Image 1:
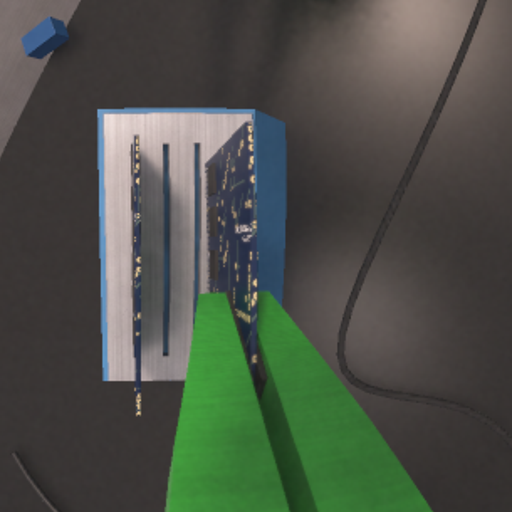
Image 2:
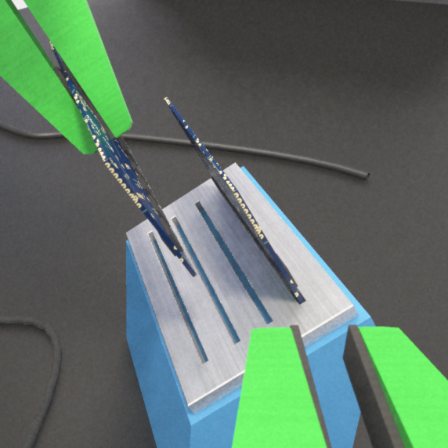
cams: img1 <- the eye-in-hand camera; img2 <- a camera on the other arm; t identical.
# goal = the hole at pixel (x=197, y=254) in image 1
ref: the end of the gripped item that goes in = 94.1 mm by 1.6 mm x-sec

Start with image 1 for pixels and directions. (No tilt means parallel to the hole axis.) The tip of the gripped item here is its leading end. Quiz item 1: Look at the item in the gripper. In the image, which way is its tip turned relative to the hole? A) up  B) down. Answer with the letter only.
B

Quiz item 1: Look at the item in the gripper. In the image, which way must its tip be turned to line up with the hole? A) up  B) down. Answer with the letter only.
A

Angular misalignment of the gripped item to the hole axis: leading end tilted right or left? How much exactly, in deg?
1° left

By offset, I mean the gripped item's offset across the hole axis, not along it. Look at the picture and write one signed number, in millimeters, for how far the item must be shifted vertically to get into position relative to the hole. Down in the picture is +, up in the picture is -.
-8 mm

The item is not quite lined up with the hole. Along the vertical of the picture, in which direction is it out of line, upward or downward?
Downward
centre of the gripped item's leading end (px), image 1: [209, 293]
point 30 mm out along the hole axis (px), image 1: [209, 268]
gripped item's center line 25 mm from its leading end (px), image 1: [224, 301]
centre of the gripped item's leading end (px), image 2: [155, 200]
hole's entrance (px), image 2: [200, 270]
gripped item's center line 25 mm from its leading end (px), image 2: [123, 158]
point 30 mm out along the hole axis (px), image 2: [164, 219]
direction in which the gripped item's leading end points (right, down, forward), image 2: [0.47, 0.61, 0.64]
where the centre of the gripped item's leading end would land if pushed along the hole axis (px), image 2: [195, 259]
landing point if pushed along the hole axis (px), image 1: [196, 272]
